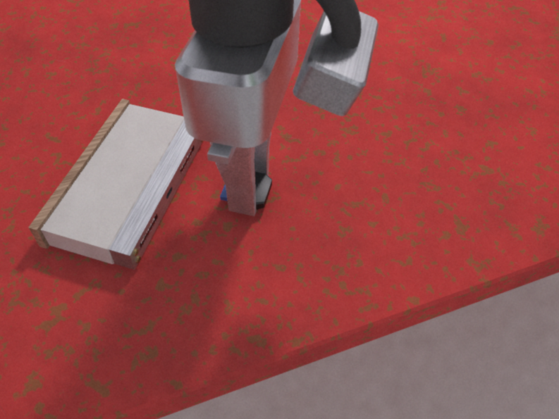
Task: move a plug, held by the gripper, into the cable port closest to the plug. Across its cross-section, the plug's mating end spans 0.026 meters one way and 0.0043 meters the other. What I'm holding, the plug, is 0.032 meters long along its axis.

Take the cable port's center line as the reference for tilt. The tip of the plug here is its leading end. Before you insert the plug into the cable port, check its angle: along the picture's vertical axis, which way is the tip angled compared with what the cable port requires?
Down
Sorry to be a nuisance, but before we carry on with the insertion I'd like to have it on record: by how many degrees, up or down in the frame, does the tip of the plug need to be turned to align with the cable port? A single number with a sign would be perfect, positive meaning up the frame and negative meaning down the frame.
+3°
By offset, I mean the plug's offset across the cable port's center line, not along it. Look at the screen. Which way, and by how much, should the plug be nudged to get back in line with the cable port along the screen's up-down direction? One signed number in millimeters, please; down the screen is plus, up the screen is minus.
-11.3 mm
